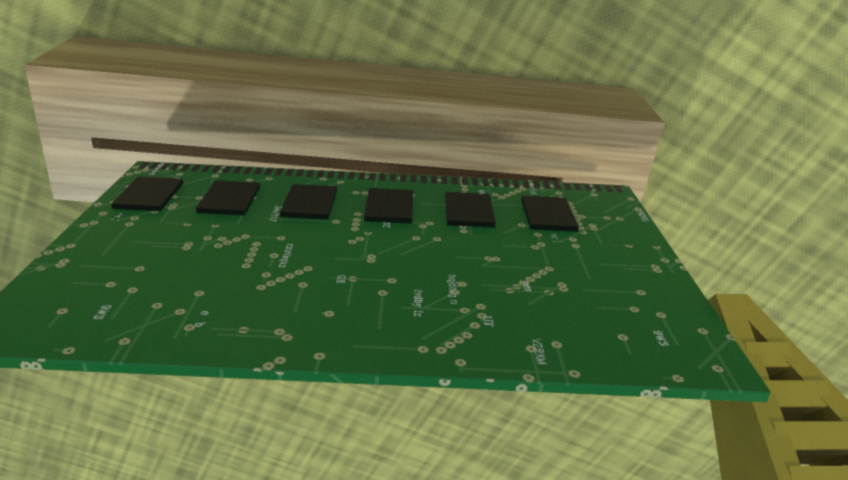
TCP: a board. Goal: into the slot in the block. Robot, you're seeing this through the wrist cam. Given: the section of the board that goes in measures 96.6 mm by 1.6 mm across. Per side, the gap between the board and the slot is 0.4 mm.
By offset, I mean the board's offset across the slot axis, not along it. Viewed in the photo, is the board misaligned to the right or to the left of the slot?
Right
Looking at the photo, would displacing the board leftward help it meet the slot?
Yes
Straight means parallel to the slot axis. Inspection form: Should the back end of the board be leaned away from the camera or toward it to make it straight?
The back end should be leaned 3° away from the camera.
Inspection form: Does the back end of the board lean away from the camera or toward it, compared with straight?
The back end leans 3° toward the camera.
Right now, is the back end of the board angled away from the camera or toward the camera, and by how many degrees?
Toward the camera, 3 degrees
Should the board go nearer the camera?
No
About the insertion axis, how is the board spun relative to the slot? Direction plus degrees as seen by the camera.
CCW 3°
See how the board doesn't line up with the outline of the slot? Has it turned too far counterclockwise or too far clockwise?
counterclockwise
